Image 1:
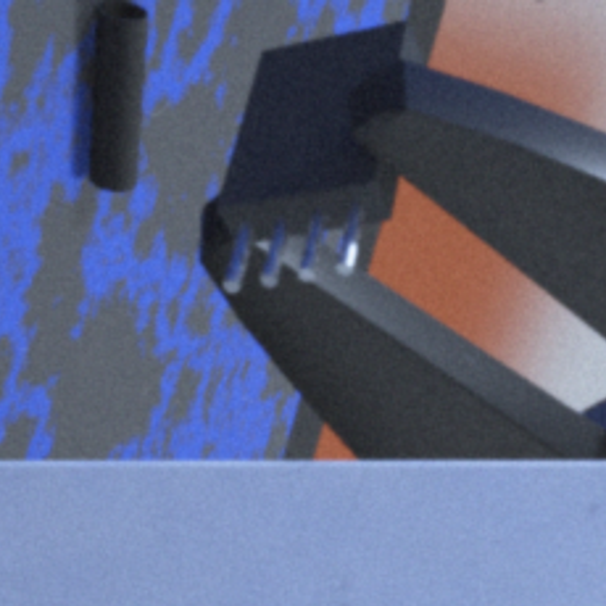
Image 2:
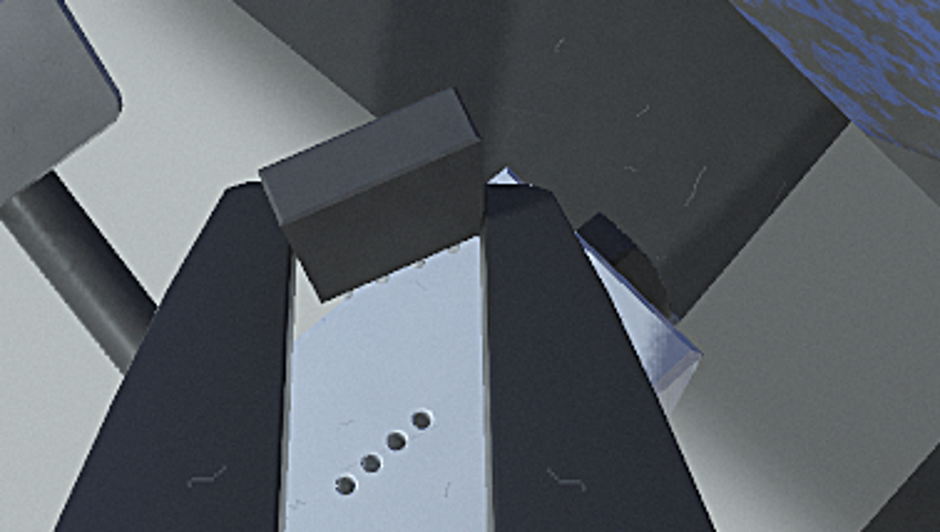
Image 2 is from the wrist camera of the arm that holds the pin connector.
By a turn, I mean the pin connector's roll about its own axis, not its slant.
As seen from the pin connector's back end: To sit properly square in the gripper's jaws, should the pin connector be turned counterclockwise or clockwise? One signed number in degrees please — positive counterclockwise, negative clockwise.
-24

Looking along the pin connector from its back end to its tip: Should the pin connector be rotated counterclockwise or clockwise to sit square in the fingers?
Clockwise
